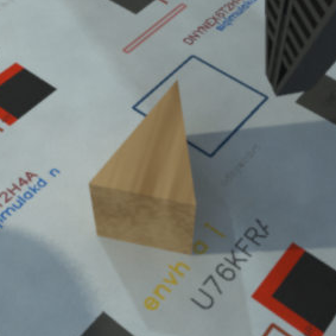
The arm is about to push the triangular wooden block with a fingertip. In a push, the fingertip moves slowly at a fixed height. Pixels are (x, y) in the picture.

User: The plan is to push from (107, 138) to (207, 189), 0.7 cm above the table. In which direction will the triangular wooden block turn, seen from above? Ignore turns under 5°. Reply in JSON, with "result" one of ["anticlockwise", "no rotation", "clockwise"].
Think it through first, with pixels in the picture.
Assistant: In the picture, it goes mostly right.
The center of mass is at (155, 180). Projected to the push's height, it's at (155, 196).
The push's line passes above the center of mass.
Pushing right, above the center of mass, turns it clockwise.
Answer: {"result": "clockwise"}
